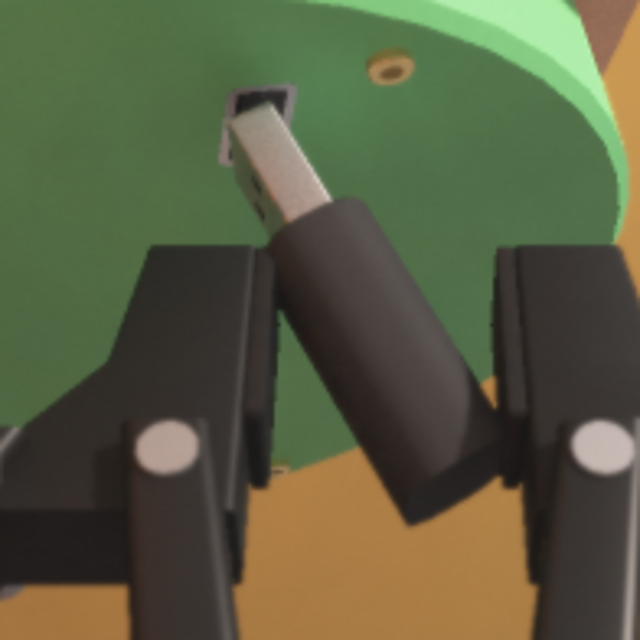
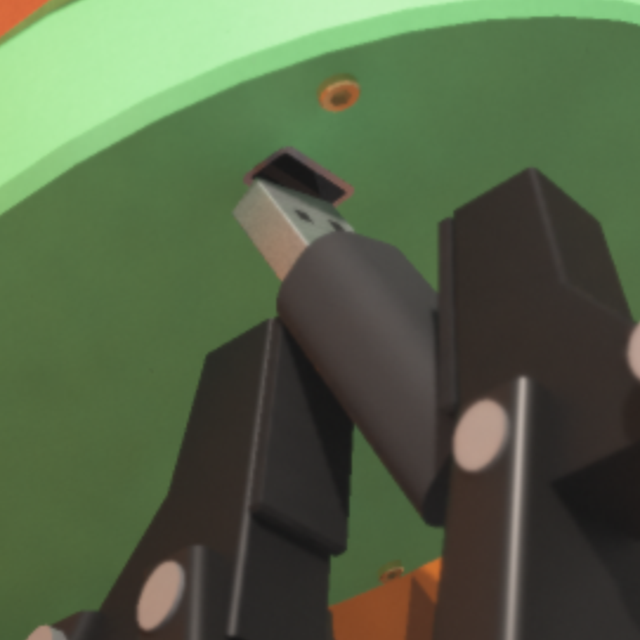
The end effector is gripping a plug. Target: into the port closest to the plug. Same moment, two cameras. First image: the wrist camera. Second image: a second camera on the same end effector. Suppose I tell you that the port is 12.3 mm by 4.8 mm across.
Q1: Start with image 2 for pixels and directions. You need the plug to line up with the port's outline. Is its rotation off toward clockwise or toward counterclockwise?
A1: It's off toward counterclockwise.
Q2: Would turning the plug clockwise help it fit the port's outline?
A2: Yes.
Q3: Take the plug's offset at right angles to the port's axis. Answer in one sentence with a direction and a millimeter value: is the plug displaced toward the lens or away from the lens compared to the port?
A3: It is displaced 2.1 mm toward the lens.
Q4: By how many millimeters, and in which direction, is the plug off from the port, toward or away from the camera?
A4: 2.1 mm toward the camera
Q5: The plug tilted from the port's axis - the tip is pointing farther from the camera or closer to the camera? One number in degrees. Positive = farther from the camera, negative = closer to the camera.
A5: 9
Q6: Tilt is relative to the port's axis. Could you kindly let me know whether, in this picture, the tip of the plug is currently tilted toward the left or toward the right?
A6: The tip is tilted toward the left.
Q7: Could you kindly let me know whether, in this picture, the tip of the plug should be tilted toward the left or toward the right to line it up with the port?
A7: The tip should be tilted toward the right.
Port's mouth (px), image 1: [257, 125]
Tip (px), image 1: [251, 140]
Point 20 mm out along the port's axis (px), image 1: [293, 314]
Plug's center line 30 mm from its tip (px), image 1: [415, 410]
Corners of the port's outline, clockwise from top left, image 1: [237, 92], [288, 88], [275, 156], [227, 161]
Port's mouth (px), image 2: [300, 184]
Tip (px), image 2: [282, 207]
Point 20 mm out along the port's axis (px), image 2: [351, 350]
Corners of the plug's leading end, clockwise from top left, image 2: [254, 175], [331, 202], [308, 237], [229, 213]
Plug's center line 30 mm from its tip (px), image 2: [442, 411]
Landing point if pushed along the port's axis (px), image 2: [275, 182]
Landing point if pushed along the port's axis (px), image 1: [245, 110]
